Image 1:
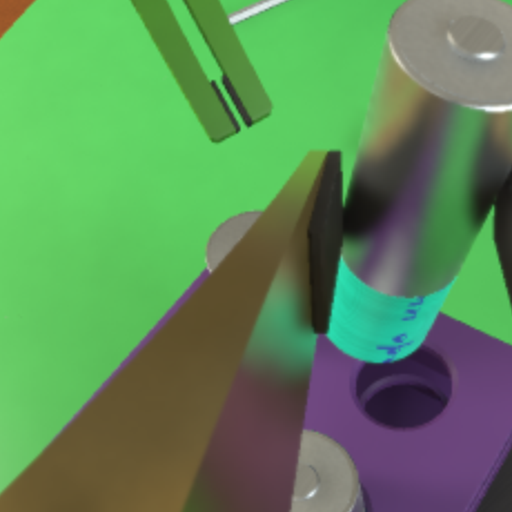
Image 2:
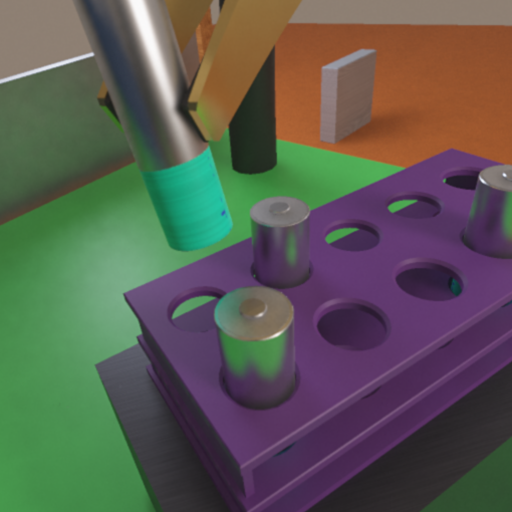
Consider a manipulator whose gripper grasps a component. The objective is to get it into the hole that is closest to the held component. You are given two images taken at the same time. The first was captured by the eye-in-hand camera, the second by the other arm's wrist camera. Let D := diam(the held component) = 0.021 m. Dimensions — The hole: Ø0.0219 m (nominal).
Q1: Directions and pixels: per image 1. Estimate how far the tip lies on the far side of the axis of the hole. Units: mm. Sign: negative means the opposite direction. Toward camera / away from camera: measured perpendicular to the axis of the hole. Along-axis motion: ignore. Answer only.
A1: +0.4
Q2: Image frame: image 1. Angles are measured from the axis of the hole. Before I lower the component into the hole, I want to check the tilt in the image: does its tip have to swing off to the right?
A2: Yes
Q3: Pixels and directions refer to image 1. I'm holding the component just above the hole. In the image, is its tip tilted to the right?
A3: No
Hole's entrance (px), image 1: (403, 381)
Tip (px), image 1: (374, 313)
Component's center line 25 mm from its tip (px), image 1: (400, 243)
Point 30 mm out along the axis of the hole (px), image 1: (404, 322)
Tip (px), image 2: (200, 233)
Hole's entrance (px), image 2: (199, 308)
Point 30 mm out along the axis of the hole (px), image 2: (187, 239)
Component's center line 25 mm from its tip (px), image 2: (174, 158)
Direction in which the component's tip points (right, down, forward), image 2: [0.30, 0.83, 0.46]
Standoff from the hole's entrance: 33.6 mm
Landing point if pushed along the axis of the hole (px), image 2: (213, 312)
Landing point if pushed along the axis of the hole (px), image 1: (378, 380)
